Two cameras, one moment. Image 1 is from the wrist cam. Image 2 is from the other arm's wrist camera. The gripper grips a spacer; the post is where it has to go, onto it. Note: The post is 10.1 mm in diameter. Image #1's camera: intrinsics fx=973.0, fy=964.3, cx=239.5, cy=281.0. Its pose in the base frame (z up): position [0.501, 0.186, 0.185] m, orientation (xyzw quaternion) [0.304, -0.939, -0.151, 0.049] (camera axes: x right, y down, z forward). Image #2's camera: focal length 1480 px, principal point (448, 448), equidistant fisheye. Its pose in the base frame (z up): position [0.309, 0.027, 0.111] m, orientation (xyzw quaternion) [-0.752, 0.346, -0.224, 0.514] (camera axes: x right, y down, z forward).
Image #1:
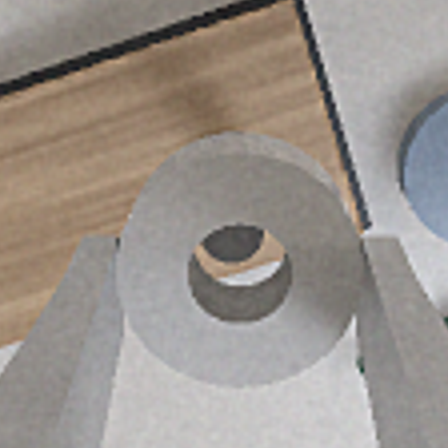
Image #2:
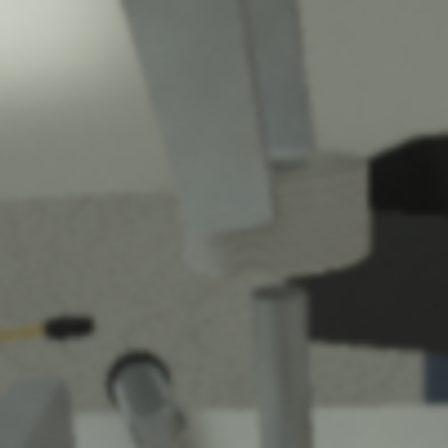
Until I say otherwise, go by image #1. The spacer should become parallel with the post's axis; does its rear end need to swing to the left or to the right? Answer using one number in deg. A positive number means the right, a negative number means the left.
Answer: 0
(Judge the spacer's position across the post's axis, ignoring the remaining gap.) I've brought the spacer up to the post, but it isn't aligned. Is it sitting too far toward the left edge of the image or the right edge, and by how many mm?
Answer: The right edge, 1 mm
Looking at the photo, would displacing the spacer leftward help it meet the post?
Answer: Yes
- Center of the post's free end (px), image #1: (231, 232)
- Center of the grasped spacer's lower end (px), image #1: (240, 241)
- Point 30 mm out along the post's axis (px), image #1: (229, 296)
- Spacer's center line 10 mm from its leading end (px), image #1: (240, 261)
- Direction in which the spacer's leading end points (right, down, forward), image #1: [0.00, -0.32, 0.95]
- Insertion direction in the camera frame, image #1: [0.00, -0.31, 0.95]
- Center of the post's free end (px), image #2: (277, 292)
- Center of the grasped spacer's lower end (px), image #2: (277, 254)
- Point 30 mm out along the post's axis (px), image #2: (269, 126)
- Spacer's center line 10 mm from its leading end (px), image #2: (274, 199)
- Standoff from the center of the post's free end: 0.7 cm
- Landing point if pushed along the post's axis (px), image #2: (279, 294)
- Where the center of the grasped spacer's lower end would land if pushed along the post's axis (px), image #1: (240, 228)
